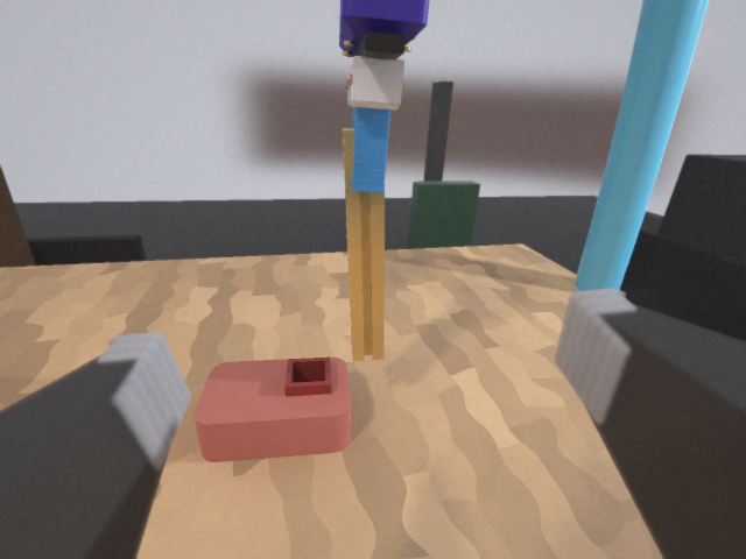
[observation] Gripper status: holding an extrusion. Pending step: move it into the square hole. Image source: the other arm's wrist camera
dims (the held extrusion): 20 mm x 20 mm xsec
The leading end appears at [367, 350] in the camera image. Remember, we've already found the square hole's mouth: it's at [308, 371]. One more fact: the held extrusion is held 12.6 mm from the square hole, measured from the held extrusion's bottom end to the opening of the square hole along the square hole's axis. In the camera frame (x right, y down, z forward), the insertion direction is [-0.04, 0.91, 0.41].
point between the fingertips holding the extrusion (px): [365, 186]
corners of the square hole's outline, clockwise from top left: [293, 361], [324, 360], [325, 380], [291, 382]
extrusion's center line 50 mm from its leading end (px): [365, 282]
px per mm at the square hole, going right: 1.5
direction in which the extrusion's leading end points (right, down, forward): [0.01, 0.91, 0.42]
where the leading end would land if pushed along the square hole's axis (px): [366, 366]

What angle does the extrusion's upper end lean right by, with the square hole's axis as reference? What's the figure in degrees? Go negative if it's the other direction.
-3.0

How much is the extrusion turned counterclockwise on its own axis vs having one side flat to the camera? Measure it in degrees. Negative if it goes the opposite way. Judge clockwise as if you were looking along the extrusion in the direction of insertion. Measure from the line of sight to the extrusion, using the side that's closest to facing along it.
3.8

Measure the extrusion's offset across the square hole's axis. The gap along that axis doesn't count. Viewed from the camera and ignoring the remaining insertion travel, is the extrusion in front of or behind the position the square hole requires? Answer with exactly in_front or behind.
behind

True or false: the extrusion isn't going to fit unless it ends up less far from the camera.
True

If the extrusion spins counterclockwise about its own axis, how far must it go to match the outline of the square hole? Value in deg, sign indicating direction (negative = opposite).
2.3
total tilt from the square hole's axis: 3.0°
